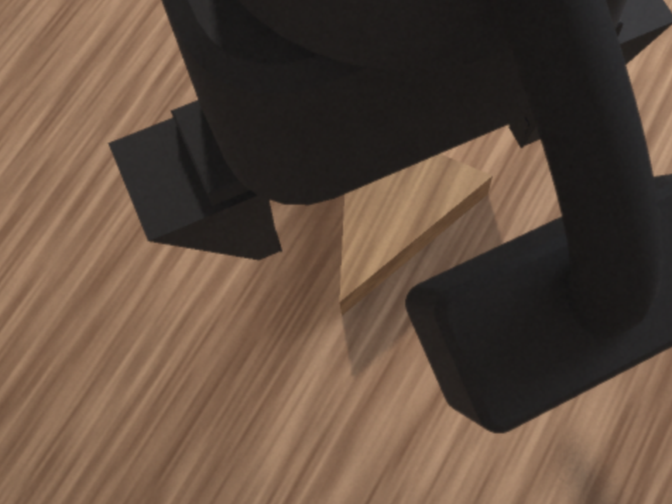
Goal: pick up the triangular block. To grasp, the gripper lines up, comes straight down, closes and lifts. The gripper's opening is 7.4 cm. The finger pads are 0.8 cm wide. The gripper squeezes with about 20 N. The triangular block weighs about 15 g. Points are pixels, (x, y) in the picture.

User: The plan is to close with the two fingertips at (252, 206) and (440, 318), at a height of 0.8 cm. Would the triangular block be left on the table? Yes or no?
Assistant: No
